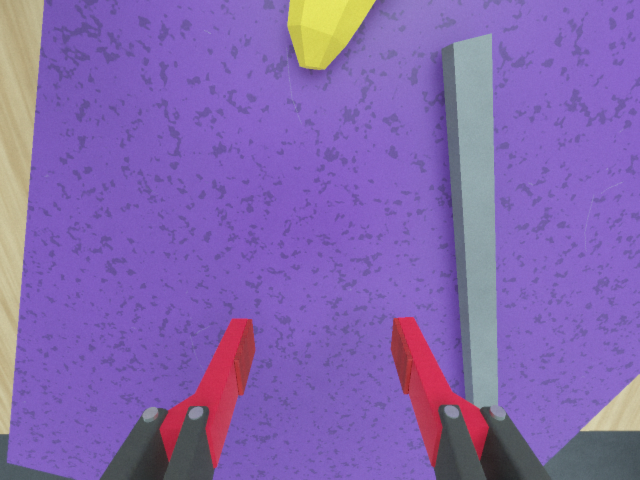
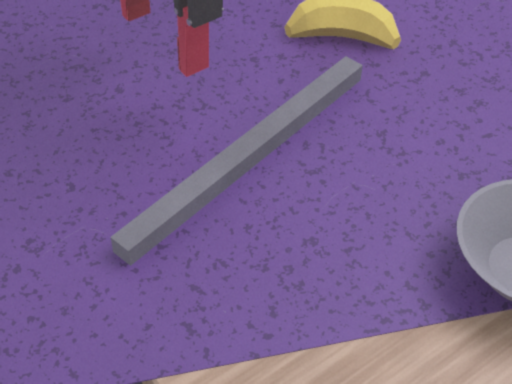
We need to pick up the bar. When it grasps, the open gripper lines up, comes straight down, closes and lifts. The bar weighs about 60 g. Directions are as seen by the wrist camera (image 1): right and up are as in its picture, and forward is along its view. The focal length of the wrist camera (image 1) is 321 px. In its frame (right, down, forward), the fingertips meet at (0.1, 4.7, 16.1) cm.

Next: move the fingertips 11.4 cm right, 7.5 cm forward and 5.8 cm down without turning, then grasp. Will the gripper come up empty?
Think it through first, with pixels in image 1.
Open fingertips: (429, 383) and (523, 382)
Their height above the table: 0.4 cm
Way in: clear.
The fingers overlap it by 1.1 cm from their tips.
Width at the pads: 2.0 cm
Once gripped, the pads press on it head-on.
Weight: about 60 g
Center of mass: (475, 273), 9.5 cm horizontally from the middle of where it's gripped
The pads can hold that.
Answer: No

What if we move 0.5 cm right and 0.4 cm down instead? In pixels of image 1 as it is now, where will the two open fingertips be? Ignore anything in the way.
(263, 343) and (400, 342)

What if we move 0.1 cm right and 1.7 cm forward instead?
(261, 325) and (385, 324)

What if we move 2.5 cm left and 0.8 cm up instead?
(203, 317) and (340, 316)

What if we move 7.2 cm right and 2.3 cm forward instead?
(388, 322) and (509, 322)

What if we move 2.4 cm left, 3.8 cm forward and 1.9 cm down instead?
(228, 347) and (339, 346)

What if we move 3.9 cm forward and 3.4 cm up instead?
(266, 261) and (377, 261)

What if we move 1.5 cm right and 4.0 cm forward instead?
(290, 315) and (400, 314)
